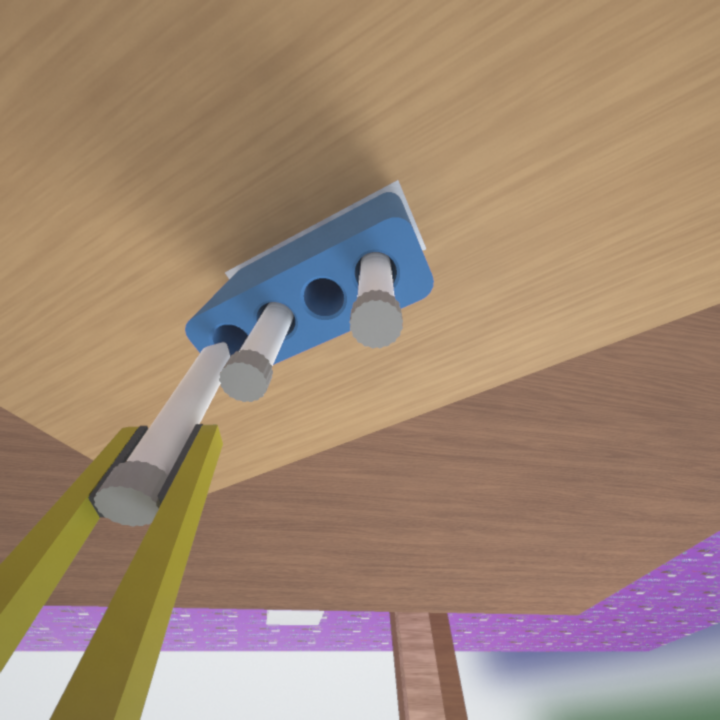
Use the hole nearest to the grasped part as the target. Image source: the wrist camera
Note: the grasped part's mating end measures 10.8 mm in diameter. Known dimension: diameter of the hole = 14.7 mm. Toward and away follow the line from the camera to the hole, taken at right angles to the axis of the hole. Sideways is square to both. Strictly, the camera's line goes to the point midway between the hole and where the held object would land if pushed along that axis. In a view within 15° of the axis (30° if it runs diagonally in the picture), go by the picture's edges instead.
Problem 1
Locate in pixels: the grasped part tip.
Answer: (223,345)
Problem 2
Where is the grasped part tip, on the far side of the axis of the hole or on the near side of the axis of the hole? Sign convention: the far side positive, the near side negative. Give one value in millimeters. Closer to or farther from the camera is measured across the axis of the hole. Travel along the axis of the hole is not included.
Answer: 1.8
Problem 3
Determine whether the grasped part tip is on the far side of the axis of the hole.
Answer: Yes
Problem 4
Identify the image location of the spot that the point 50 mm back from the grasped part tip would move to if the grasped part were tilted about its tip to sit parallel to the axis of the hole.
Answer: (160,434)
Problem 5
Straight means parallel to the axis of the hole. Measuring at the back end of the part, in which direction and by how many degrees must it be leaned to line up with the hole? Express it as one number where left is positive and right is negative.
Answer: +2°
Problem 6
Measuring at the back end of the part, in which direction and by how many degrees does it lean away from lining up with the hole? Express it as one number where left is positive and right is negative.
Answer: -2°
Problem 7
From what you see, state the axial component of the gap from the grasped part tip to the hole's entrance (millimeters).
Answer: 1.6 mm
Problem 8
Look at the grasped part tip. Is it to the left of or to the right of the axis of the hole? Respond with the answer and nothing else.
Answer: Left
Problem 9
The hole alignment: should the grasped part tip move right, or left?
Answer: Right
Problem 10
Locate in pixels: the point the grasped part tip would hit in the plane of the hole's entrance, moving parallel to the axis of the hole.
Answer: (224,343)
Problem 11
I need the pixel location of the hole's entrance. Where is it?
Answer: (230,342)
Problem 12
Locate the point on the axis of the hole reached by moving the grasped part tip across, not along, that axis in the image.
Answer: (229,344)
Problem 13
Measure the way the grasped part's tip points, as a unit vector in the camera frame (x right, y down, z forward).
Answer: [-0.02, -0.52, 0.85]
